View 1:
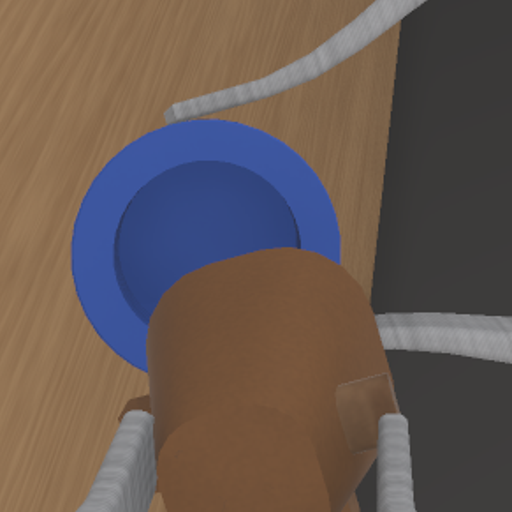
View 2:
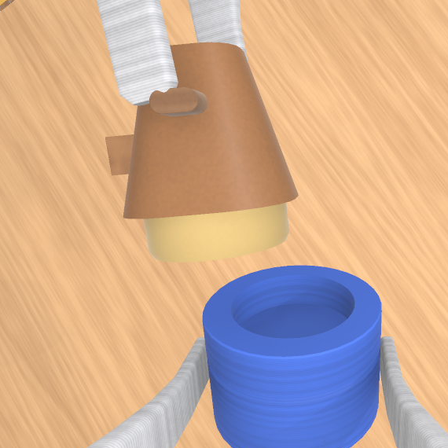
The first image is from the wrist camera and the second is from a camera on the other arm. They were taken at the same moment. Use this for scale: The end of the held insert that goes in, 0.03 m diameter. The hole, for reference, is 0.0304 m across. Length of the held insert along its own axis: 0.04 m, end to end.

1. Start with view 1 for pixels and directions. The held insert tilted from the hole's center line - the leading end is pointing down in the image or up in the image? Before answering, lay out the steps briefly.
Leading end at x=277, y=351
30 mm back along its center line: x=254, y=446
If it were straight, that would be at x=292, y=413
The difference has a component of 33.5 px down in the image
At about 8.5 px/mm, that's 33.5 / 8.5 = 3.9 mm
Its rear end leans asin(3.9 / 30) = 7° that way, so its leading end points up in the image
Answer: Up

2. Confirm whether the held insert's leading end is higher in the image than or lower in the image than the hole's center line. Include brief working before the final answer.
Leading end at x=277, y=351, hole at x=208, y=253
Gap along the axis ≈ 18.2 mm
Pushed straight in, it lands at x=270, y=325
Its miss has a component of 73.9 px down in the image
Scale that way ≈ 6.07 px/mm
Offset = 73.9 / 6.07 = 12.2 mm
Answer: Lower

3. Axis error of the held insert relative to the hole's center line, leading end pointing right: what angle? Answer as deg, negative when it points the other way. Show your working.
Leading end at x=277, y=351
30 mm back along its center line: x=254, y=446
If it were straight, that would be at x=292, y=413
The difference has a component of 37.9 px left
At about 8.6 px/mm, that's 37.9 / 8.6 = 4.4 mm
Its rear end leans asin(4.4 / 30) = 8° that way, so its leading end points right
Answer: 8
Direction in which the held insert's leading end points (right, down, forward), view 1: [0.00, -0.17, 0.99]
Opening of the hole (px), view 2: x=293, y=302
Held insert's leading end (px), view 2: x=222, y=245
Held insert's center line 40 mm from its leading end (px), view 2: x=196, y=56
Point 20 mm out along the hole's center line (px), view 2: x=290, y=227
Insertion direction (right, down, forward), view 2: [0.00, 0.94, 0.33]
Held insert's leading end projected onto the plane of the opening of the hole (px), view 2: x=229, y=316

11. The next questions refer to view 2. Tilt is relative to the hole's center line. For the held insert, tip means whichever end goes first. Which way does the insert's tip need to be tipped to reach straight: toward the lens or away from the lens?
Away from the lens, by 11°.

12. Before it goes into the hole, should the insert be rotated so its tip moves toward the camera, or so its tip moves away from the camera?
It should be rotated so its tip moves away from the camera.

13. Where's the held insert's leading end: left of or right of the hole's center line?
Left
